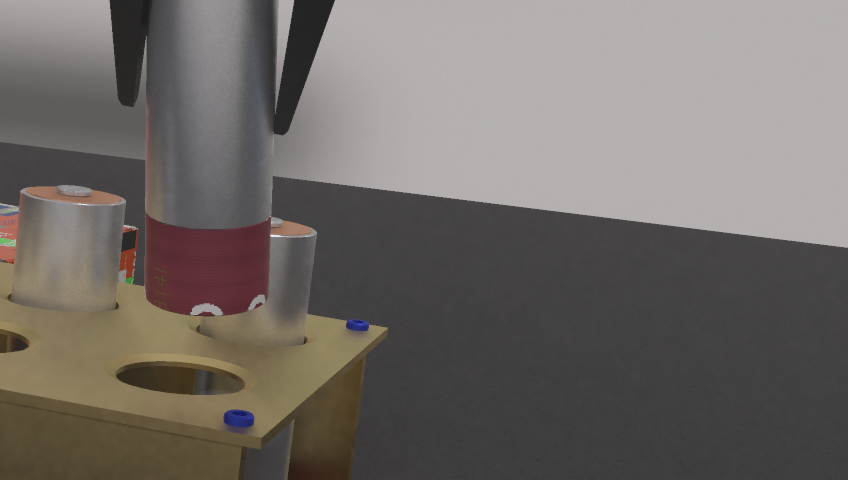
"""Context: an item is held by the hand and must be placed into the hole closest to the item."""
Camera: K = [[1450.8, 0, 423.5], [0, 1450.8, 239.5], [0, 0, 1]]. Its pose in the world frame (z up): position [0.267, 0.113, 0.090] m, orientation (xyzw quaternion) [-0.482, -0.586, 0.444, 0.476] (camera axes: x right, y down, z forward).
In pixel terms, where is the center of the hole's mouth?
(181, 373)
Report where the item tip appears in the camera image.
(206, 296)
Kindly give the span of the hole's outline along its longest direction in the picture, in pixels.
130
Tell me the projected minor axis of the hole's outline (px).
34
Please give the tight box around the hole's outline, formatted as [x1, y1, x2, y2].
[115, 356, 245, 391]
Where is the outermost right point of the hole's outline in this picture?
(245, 379)
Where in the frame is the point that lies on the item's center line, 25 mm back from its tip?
(210, 154)
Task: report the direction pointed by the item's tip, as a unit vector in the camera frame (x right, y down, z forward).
[-0.07, 0.95, 0.30]
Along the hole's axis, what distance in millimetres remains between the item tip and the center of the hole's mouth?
14.5 mm
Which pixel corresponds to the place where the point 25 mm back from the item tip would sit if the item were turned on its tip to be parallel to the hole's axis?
(222, 151)
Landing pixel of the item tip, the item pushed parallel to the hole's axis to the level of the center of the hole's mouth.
(197, 377)
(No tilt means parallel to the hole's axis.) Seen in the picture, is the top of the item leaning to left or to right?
left
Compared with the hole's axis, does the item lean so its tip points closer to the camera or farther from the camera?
farther
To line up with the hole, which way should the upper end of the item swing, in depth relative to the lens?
Away from the lens
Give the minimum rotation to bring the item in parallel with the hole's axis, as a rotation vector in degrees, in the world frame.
[-3, -9, 0]
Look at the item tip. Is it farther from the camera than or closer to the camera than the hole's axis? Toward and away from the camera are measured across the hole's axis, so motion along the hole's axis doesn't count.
closer
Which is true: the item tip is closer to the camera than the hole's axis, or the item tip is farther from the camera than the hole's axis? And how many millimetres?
2.0 mm closer
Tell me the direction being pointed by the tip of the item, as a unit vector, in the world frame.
[-0.15, 0.05, -0.99]
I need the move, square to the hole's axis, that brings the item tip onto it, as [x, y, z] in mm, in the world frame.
[-1.3, -3.3, 0.0]
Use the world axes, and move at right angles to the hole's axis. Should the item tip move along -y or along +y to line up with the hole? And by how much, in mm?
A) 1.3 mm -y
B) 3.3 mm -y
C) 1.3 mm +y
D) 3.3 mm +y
B
